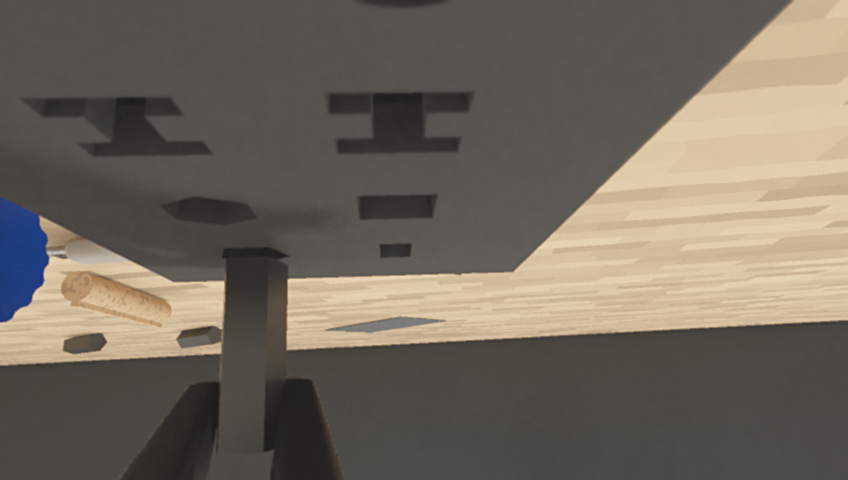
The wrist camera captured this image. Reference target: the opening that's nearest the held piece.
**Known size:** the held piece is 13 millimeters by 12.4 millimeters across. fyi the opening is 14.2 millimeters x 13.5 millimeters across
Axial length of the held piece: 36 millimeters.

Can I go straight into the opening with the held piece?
Yes. It's lined up and straight, so push it straight in.

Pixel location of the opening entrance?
[253, 254]

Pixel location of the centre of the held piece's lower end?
[254, 263]

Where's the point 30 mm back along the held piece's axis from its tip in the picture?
[249, 416]

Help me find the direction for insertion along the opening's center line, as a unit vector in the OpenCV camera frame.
[-0.04, -0.97, 0.25]

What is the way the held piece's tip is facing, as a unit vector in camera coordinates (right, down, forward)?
[-0.04, -0.97, 0.25]

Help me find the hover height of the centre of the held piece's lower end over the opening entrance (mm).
1.8 mm

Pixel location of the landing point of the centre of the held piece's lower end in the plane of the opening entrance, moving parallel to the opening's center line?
[254, 255]

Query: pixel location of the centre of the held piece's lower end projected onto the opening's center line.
[253, 263]

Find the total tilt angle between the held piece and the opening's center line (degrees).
0°
